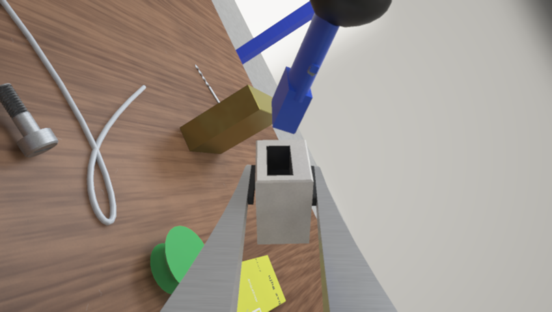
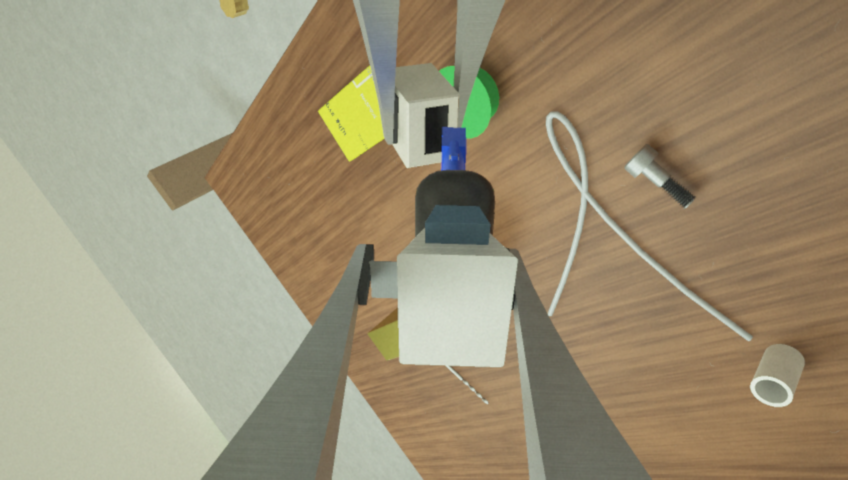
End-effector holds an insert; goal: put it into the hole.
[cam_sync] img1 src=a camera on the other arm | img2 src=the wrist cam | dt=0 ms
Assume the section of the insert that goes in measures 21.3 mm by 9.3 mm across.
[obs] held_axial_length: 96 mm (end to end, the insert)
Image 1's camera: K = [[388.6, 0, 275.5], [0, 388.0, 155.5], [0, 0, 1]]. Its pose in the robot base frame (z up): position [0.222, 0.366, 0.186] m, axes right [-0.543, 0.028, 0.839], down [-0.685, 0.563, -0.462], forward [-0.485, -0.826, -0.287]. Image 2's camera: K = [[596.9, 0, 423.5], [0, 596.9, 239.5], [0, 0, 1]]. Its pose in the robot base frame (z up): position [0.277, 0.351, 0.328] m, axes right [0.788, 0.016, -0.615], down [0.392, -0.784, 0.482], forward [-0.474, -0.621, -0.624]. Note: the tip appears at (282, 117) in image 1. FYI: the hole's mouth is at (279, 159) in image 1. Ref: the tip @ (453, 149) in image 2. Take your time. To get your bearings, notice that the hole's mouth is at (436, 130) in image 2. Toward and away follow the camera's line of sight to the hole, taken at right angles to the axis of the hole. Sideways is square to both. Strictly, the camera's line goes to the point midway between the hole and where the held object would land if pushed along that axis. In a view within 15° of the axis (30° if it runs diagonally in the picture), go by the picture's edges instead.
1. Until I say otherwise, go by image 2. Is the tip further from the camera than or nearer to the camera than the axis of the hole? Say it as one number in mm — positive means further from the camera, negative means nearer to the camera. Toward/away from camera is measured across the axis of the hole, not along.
-3
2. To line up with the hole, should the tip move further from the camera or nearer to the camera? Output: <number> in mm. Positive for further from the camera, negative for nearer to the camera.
3
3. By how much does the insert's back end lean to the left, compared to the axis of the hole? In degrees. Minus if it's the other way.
16.7
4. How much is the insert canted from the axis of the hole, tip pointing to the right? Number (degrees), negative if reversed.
16.7
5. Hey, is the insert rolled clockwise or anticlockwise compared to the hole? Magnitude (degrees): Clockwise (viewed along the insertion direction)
0.0 deg
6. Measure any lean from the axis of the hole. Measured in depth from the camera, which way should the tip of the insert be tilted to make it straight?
Toward the camera
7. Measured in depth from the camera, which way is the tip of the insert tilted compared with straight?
Away from the camera
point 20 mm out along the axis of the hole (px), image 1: (279, 119)
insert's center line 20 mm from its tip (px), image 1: (301, 74)
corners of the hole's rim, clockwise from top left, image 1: (266, 145), (290, 145), (293, 175), (266, 175)
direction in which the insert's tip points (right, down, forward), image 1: [-0.36, 0.76, 0.53]
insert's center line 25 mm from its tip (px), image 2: (453, 181)
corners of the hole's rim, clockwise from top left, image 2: (424, 107), (449, 104), (447, 151), (424, 155)
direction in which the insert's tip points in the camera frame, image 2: [0.04, -0.60, 0.80]
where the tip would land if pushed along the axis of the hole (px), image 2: (434, 125)
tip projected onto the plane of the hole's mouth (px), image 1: (281, 163)
